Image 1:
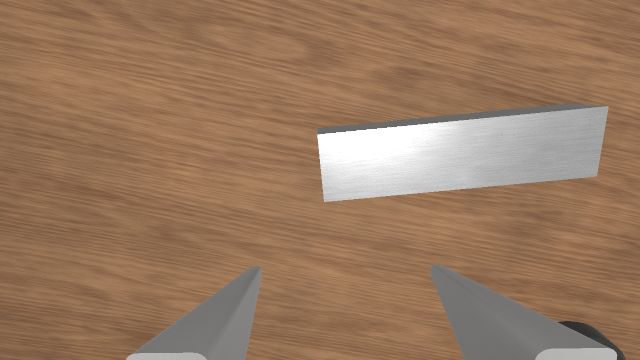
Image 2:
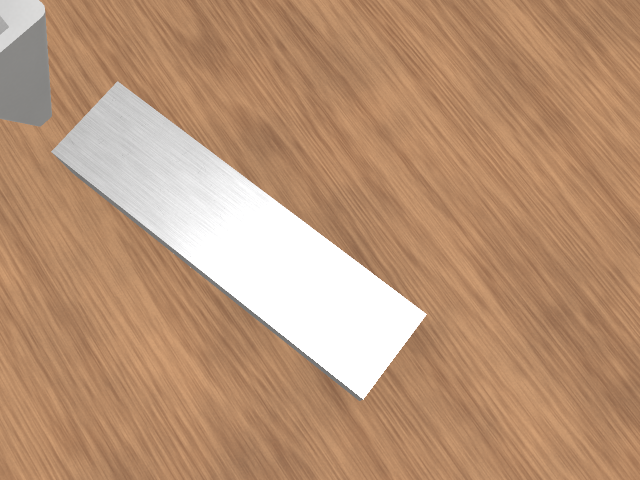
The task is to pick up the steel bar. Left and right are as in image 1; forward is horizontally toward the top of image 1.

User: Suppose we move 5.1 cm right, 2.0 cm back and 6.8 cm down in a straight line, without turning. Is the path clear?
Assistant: Yes.
